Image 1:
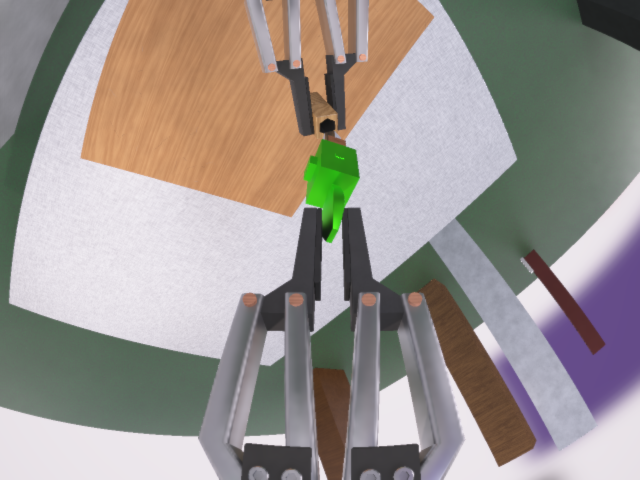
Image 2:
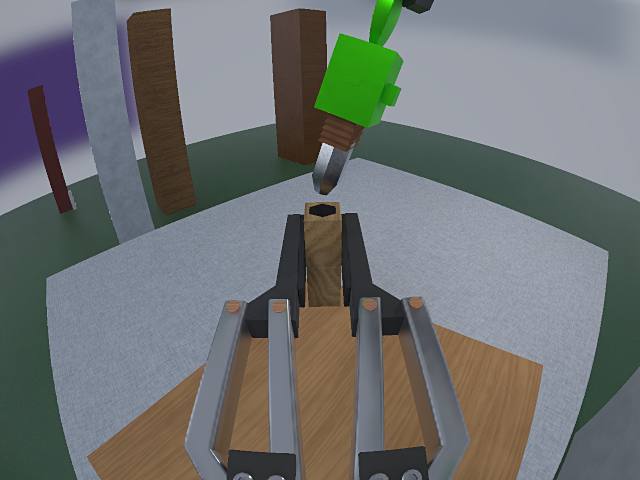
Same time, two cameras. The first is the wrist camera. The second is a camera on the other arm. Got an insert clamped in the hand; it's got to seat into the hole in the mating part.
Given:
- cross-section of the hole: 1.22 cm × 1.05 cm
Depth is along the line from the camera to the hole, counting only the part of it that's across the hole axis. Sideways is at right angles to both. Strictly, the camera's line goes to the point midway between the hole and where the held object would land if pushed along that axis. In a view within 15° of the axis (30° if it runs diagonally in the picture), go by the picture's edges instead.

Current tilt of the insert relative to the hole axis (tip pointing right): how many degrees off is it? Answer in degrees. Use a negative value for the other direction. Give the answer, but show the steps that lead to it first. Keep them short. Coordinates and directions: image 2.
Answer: Tip at x=321, y=191
50 mm back along its center line: x=366, y=68
If it were straight, that would be at x=318, y=61
The difference has a component of 47.8 px right
At about 2.9 px/mm, that's 47.8 / 2.9 = 16.5 mm
Its tail end leans asin(16.5 / 50) = 19° that way, so its tip points left
So: -19
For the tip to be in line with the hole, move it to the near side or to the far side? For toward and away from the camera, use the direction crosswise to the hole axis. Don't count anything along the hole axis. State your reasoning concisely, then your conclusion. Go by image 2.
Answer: Image 2: tip at x=321, y=191, hole at x=322, y=210
Image 1: tip at x=331, y=134, hole at x=327, y=126
Let g be the gap along the axis, d the offset away from image 2's camera, and s the offset to the right in image 2
s ≈ -0.2 mm
In image 2 it looks 7.2 mm out along the axis: 0.9 g + 0.44 d = 7.2
In image 1 it looks -1.3 mm across the axis (right is positive): -0.54 d - 0.84 s = -1.3
Solving: g = 6.7 mm, d = 2.7 mm
So: near side
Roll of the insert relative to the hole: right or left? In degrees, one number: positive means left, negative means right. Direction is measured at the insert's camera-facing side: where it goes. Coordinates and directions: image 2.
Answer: 21
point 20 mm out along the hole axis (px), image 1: x=338, y=140
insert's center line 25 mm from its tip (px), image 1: x=331, y=155
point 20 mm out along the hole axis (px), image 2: x=321, y=161
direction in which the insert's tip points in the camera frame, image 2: [-0.31, 0.81, 0.51]
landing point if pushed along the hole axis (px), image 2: x=322, y=207
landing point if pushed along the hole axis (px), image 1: x=327, y=130
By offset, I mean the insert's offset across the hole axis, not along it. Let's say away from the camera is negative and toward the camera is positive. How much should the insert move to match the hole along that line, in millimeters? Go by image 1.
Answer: +2.4 mm
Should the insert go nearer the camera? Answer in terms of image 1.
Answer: Yes
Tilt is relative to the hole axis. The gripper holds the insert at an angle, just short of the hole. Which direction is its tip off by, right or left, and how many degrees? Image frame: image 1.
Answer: Right, 16 degrees
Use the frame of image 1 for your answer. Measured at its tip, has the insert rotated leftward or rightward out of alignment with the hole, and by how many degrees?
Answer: Rightward, 16°
